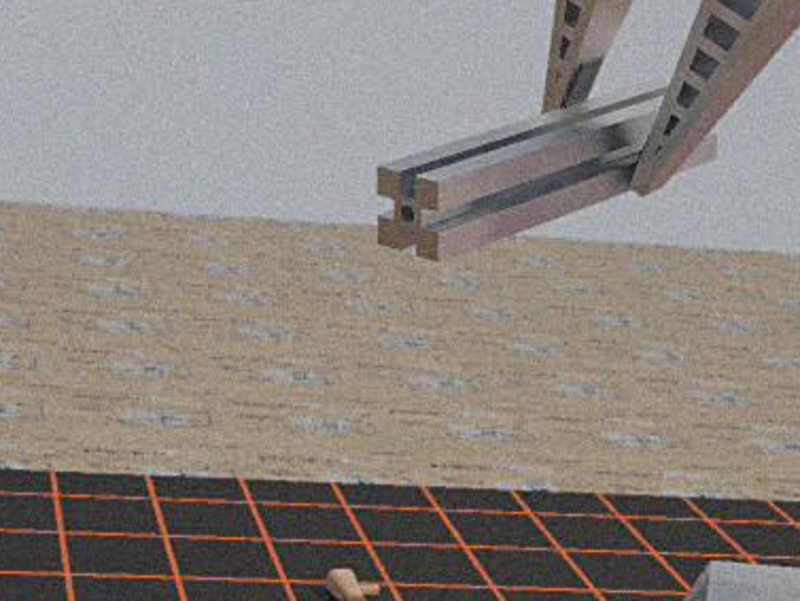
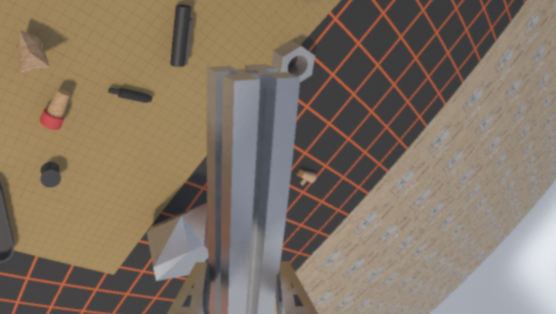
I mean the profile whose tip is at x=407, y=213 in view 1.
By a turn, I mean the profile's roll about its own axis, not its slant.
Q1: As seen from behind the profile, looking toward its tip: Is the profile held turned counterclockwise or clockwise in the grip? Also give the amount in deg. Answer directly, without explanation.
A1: Clockwise, 25 deg

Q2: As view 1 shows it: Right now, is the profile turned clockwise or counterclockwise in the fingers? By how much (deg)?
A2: Counterclockwise, 25 deg
